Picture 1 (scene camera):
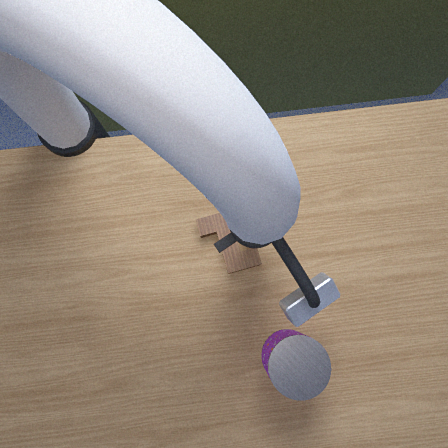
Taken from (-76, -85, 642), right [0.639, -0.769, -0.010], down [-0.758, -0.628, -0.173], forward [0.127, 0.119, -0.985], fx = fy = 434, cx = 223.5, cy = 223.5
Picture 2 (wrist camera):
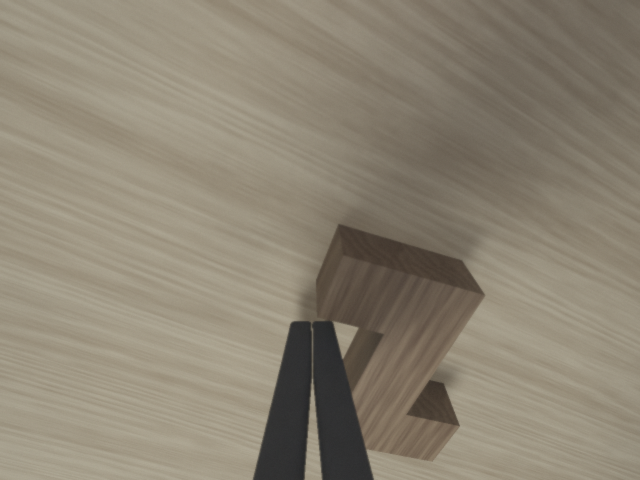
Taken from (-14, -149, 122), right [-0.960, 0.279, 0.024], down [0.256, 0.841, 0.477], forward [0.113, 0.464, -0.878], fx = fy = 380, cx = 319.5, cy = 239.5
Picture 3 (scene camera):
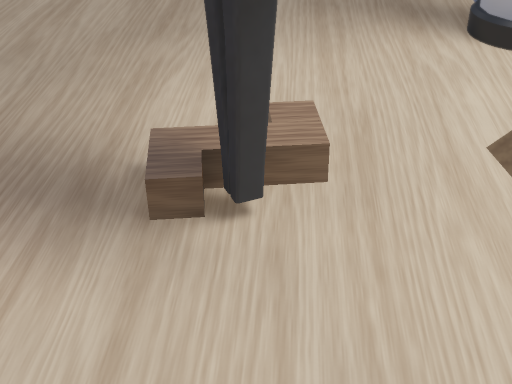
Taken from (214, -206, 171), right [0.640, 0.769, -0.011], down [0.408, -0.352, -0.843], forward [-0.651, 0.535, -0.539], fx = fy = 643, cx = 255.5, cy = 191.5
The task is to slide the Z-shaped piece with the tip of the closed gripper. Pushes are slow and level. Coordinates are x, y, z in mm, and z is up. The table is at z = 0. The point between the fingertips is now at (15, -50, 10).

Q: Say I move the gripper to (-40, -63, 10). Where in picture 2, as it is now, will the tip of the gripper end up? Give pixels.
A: (449, 275)

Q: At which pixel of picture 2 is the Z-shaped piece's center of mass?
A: (390, 355)

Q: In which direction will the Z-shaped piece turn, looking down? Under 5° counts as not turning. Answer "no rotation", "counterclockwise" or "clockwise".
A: clockwise
